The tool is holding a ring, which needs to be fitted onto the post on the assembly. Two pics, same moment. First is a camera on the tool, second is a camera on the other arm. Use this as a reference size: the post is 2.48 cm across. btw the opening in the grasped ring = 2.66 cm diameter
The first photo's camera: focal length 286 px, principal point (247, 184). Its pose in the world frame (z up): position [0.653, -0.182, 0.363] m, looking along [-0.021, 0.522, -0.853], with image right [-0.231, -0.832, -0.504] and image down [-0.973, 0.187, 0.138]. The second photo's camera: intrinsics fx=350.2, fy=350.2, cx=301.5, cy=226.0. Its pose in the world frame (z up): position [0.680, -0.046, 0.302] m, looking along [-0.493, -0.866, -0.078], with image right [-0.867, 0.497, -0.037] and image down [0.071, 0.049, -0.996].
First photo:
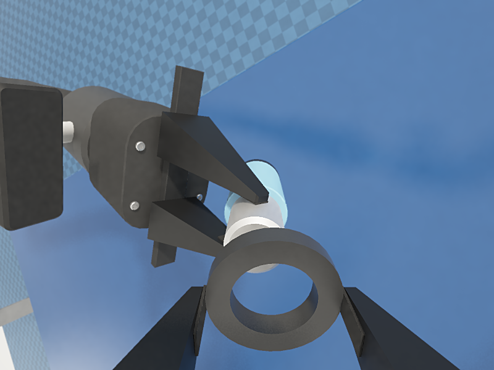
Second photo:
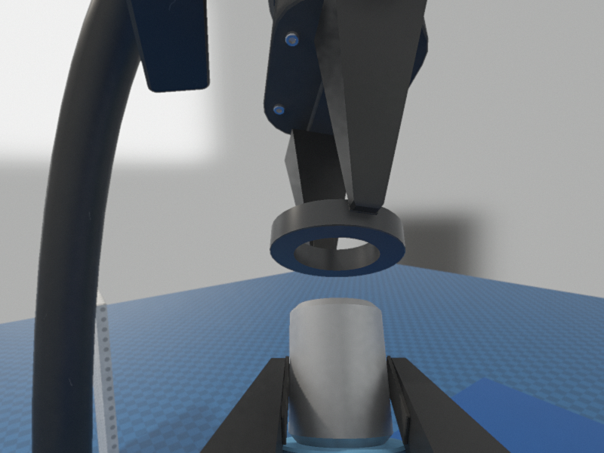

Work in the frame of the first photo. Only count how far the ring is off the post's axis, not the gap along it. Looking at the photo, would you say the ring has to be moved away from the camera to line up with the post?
No

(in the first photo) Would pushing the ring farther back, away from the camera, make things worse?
Yes

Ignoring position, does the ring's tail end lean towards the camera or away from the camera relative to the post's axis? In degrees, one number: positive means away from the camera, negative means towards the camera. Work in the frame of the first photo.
3

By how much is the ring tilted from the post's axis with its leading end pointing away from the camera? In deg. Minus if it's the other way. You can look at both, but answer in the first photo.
-3

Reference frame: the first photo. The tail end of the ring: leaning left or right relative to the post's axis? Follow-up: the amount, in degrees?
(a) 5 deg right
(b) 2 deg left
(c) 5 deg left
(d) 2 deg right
d

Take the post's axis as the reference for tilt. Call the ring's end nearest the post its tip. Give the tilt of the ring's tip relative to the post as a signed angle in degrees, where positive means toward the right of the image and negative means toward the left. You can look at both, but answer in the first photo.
-2°
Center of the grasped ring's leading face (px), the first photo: (271, 283)
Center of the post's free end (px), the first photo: (255, 248)
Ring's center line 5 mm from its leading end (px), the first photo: (273, 293)
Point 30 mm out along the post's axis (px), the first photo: (254, 303)
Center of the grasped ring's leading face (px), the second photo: (336, 255)
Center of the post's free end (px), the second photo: (334, 306)
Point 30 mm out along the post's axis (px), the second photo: (330, 209)
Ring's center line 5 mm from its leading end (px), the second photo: (336, 241)
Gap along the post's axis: 17.0 mm
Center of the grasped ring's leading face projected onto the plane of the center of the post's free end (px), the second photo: (338, 311)
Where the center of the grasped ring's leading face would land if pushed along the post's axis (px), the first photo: (269, 255)
